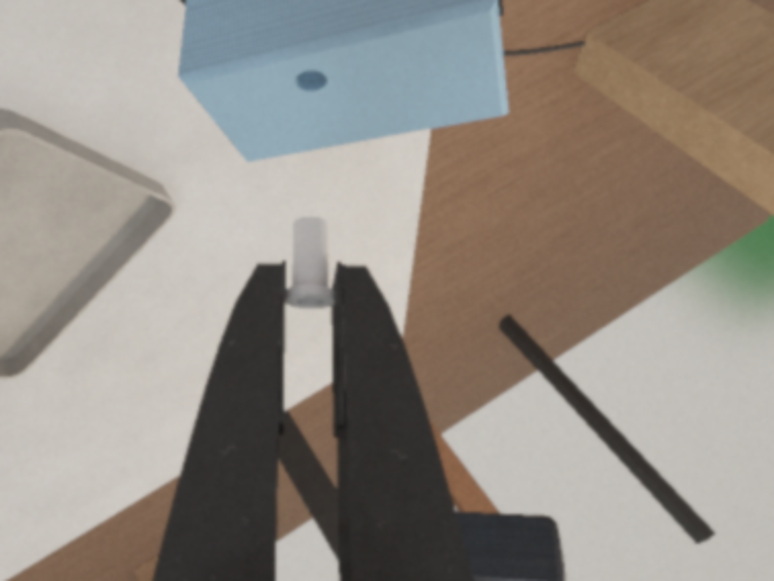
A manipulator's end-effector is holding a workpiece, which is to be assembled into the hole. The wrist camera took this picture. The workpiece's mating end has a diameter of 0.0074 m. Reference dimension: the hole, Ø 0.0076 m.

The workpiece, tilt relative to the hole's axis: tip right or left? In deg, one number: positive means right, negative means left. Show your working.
Tip at (310, 223)
10 mm back along its center line: (310, 268)
If it were straight, that would be at (310, 267)
The difference has a component of 0.2 px left
At about 4.9 px/mm, that's 0.2 / 4.9 = 0.0 mm
Its rear end leans asin(0.0 / 10) = 0° that way
Answer: 0
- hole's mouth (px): (311, 81)
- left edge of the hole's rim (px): (294, 81)
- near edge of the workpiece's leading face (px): (310, 216)
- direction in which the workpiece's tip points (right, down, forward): [0.04, -0.91, 0.41]
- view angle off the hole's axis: 52°
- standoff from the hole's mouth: 36.4 mm
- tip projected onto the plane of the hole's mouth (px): (310, 84)
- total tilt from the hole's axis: 1°
